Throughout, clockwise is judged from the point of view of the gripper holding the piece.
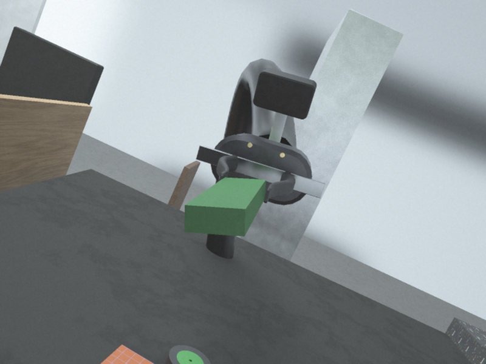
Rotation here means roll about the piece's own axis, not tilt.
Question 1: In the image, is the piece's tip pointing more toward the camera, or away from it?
toward
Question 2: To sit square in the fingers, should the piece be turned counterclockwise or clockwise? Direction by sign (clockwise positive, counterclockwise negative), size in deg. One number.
-14
